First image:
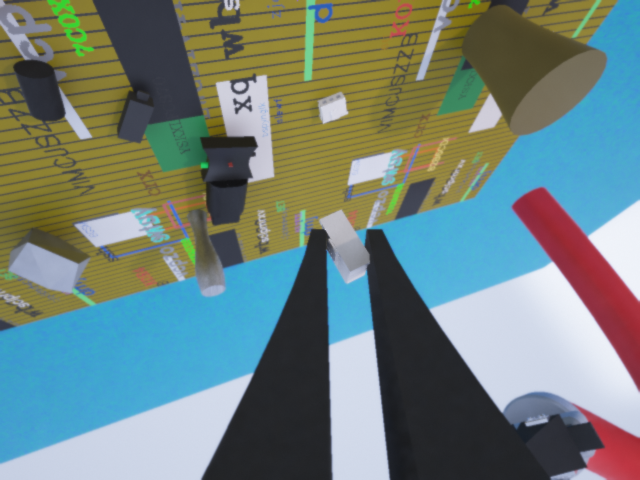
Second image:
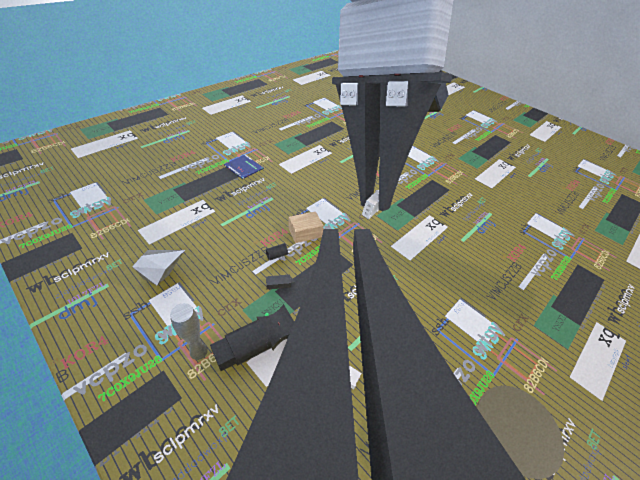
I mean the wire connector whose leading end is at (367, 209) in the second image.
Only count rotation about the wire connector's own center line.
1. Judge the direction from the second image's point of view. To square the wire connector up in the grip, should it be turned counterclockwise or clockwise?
Counterclockwise
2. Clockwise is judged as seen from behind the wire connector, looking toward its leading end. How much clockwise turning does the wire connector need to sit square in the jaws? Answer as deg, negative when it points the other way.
+27.3
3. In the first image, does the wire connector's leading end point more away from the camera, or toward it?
Away
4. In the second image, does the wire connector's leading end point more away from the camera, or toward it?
Toward
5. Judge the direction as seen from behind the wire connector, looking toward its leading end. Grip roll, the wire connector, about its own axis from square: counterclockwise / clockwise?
Counterclockwise
